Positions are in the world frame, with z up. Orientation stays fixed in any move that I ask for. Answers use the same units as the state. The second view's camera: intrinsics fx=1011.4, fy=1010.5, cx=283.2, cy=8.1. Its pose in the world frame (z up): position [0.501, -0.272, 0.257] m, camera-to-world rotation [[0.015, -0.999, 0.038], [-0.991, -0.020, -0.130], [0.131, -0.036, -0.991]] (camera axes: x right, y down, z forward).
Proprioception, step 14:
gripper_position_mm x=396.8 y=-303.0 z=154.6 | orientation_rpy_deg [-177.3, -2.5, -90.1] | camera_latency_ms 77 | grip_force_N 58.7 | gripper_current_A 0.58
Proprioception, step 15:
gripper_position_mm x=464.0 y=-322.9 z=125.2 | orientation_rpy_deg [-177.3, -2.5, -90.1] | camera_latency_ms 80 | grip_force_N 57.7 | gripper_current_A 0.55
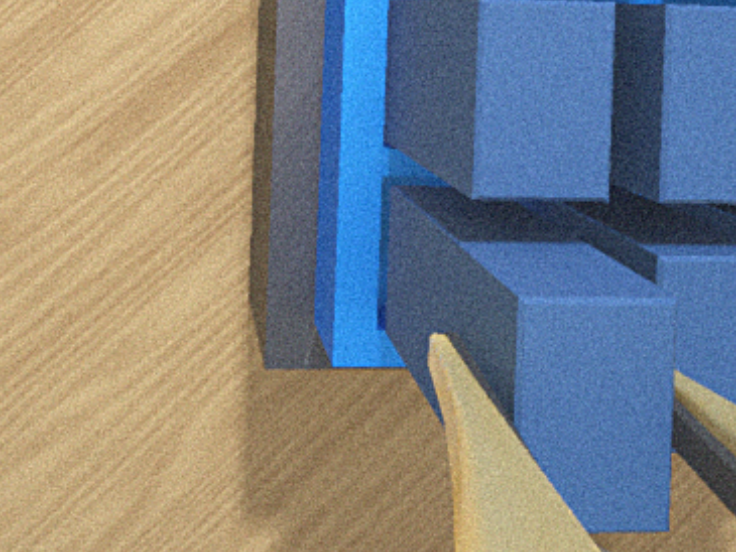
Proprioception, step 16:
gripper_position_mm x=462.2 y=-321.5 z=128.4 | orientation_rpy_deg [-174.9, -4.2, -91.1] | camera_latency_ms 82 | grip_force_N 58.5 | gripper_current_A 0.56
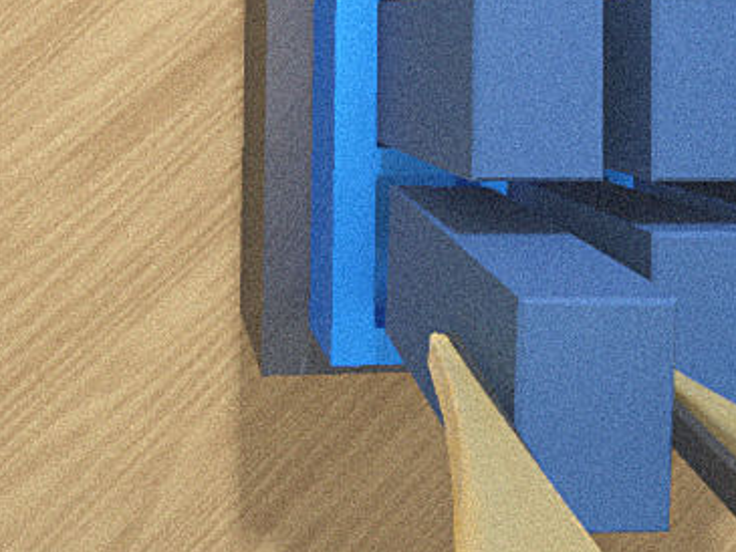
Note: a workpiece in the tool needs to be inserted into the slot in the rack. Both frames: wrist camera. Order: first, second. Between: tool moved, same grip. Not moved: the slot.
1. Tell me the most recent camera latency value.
82 ms

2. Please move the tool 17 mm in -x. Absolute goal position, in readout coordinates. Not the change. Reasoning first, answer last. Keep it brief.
Now at x=462.2 y=-321.5 z=128.4
Move by x=-17.0 y=0.0 z=0.0
x: 462.2 - 17.0 = 445.2
y: -321.5 + 0.0 = -321.5
z: 128.4 + 0.0 = 128.4
=> x=445.2 y=-321.5 z=128.4
